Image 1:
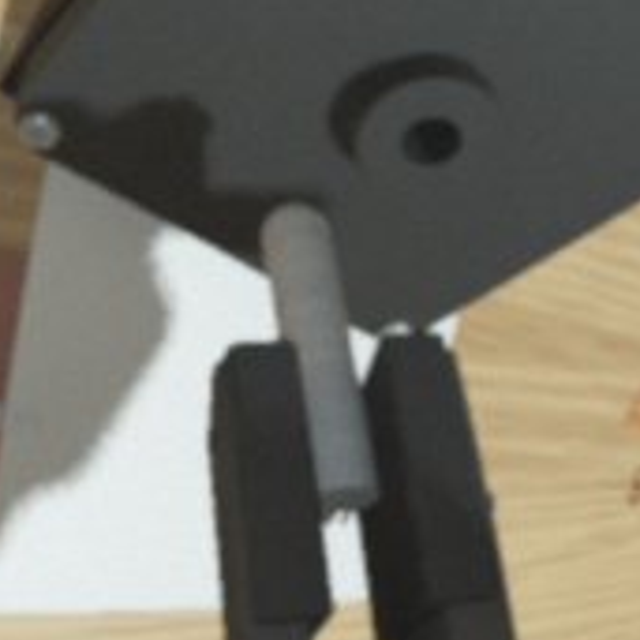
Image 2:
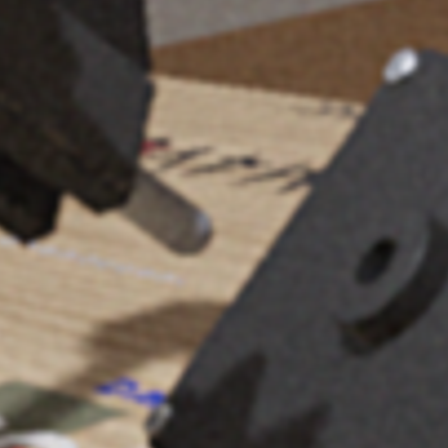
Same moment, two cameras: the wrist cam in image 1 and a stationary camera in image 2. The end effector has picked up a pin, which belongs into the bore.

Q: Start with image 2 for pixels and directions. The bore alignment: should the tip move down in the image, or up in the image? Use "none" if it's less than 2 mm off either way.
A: Up

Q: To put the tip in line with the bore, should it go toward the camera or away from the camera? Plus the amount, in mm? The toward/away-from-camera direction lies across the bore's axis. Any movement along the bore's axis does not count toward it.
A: Toward, 17.6 mm

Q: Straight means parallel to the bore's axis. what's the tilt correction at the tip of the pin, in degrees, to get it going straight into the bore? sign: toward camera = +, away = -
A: +8°

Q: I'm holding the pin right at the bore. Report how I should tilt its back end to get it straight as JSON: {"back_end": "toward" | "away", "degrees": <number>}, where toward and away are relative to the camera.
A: {"back_end": "away", "degrees": 8}
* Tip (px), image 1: (291,212)
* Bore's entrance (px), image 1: (431,142)
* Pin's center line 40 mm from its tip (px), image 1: (339,497)
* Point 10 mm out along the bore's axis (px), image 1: (442,187)
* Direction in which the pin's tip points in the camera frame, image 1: [-0.06, -0.89, 0.45]
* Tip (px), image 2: (205,244)
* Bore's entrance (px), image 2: (375,261)
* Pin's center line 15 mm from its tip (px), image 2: (141,198)
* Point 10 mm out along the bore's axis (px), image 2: (331,228)
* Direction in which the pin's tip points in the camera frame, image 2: [0.58, 0.51, 0.63]
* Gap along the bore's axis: 18.2 mm
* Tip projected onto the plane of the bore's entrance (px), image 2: (285,301)
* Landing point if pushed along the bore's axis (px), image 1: (284,125)
